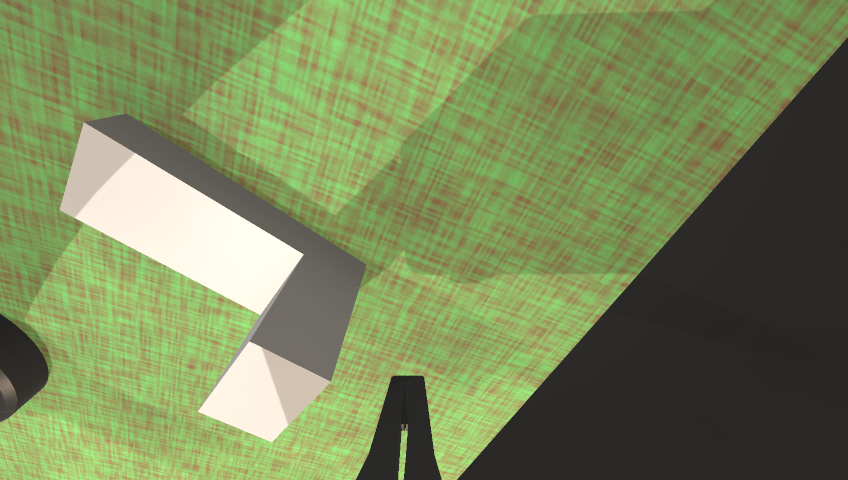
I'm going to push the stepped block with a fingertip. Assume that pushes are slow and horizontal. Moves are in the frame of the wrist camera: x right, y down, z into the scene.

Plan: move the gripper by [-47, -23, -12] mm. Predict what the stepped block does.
It slides along with almost no turn.

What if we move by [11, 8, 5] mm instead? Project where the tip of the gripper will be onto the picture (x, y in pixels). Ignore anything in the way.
[435, 394]

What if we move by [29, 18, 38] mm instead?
[468, 383]

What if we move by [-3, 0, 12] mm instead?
[403, 367]

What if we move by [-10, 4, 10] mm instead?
[384, 378]
